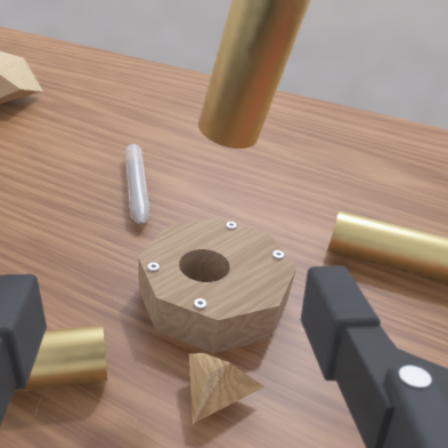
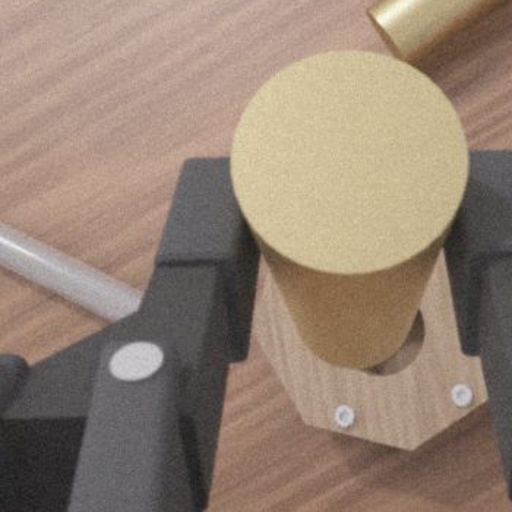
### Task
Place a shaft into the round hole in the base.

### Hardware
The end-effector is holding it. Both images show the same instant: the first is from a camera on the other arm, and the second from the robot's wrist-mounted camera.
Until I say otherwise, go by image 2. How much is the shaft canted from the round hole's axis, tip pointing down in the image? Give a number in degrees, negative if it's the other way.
5
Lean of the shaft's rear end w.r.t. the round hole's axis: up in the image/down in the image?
Up
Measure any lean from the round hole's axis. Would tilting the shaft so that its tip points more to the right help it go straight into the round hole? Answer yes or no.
yes
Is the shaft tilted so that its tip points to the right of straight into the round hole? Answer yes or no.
no
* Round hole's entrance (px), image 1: (204, 265)
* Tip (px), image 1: (228, 130)
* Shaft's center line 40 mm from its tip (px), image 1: (261, 26)
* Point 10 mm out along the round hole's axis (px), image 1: (205, 249)
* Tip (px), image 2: (353, 308)
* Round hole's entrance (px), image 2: (380, 329)
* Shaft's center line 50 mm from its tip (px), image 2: (351, 251)
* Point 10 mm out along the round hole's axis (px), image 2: (374, 327)
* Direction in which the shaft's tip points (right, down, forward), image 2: [0.01, 0.33, 0.94]
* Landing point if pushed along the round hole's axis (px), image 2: (401, 329)
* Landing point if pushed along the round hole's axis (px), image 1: (211, 272)
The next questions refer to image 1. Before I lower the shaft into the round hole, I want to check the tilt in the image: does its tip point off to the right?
No
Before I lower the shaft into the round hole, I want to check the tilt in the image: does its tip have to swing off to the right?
Yes
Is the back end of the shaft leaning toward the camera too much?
Yes
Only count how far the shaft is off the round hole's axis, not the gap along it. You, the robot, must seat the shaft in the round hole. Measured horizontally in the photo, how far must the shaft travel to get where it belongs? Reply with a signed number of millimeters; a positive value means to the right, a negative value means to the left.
-4.1 mm
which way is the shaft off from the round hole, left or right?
right
